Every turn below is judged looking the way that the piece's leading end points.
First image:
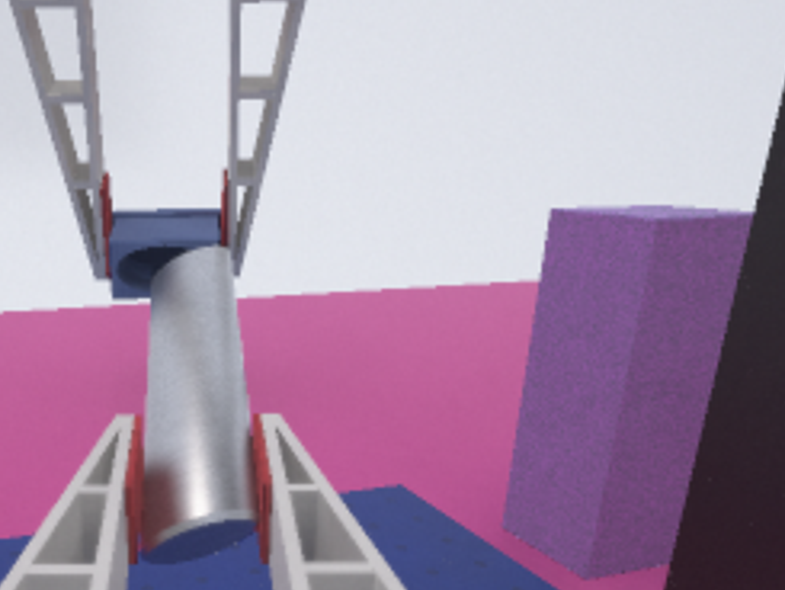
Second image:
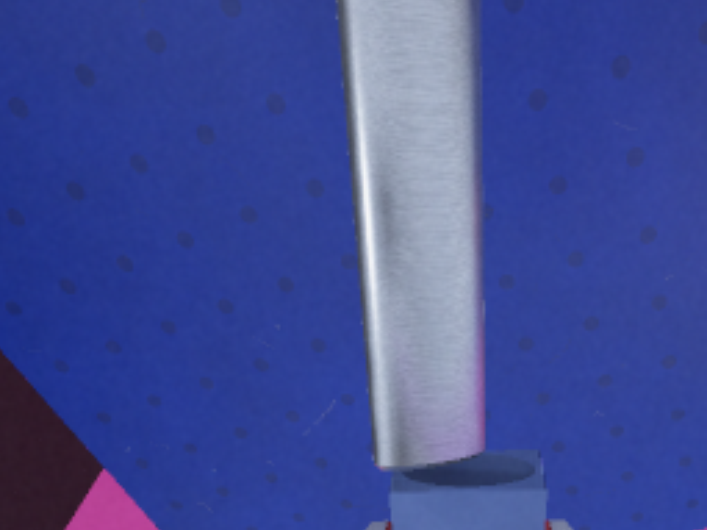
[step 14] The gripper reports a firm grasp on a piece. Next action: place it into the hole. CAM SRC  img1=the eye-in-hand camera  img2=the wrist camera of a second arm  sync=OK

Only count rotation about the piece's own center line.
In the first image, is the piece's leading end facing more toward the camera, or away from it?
Away

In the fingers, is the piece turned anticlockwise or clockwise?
Anticlockwise
